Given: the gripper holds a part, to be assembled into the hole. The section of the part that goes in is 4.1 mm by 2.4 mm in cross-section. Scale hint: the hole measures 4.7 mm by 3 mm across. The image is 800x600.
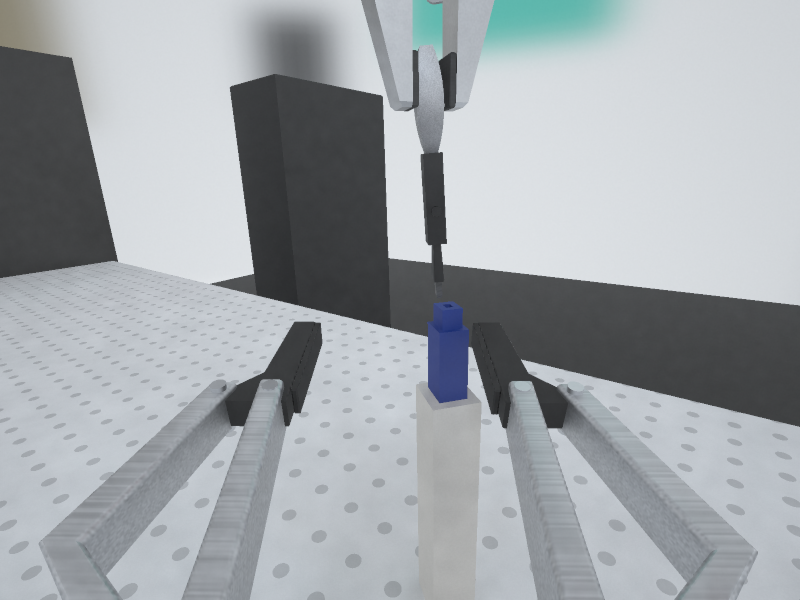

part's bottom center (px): (439, 297)
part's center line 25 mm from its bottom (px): (435, 236)
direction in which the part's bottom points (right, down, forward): [0.09, 0.94, 0.32]
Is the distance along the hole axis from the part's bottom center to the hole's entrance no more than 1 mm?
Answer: no
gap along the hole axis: 3 mm
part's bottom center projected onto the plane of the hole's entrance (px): (438, 304)
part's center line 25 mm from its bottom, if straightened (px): (439, 236)
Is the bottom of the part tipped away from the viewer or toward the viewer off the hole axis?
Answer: away
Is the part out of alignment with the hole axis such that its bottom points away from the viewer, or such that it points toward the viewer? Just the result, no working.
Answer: away
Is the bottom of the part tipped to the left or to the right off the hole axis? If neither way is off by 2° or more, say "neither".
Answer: right
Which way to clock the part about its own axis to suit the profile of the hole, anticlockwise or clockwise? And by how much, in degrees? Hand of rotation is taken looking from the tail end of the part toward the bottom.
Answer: Hard to tell from this view: probably between 6° anticlockwise and 52° anticlockwise. A closer look or another angle would help.
